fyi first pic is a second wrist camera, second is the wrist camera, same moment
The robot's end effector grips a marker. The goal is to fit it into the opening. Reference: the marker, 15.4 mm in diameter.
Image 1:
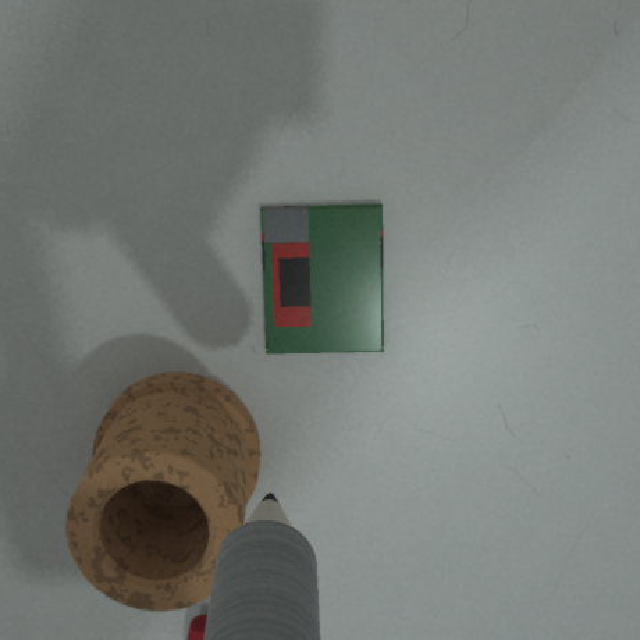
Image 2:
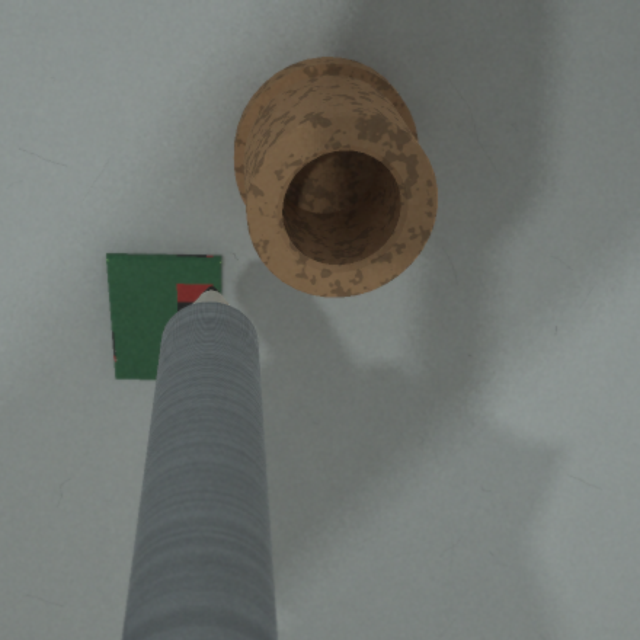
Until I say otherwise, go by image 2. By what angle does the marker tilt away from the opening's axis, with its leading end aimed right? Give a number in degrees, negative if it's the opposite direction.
0
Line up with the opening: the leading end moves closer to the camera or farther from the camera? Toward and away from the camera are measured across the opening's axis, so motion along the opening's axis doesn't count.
Closer
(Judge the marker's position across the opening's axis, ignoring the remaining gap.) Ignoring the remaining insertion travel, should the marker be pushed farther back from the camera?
No.
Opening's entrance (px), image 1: [153, 534]
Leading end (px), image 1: [270, 496]
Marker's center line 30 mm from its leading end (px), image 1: [263, 612]
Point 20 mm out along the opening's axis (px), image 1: [131, 604]
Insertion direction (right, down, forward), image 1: [0.05, -0.20, 0.98]
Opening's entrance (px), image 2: [342, 212]
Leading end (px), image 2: [211, 289]
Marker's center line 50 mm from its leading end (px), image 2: [206, 465]
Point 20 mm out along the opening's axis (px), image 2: [357, 258]
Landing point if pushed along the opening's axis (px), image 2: [212, 271]
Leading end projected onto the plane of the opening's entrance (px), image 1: [271, 475]
